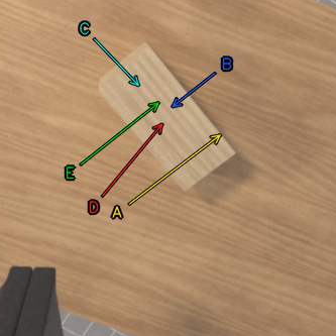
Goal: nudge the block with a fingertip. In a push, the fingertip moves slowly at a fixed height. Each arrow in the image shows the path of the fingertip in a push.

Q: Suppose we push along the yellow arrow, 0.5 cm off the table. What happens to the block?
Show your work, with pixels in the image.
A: The push goes from (129, 204) to (219, 135).
In the image, it goes mostly right.
The center of mass is at (164, 113). Projected to the push's height, it's at (161, 108).
The push's line passes below the center of mass.
Pushing right, below the center of mass, turns it counterclockwise.
Answer: It slides, and turns counterclockwise by about 40° (seen from above).
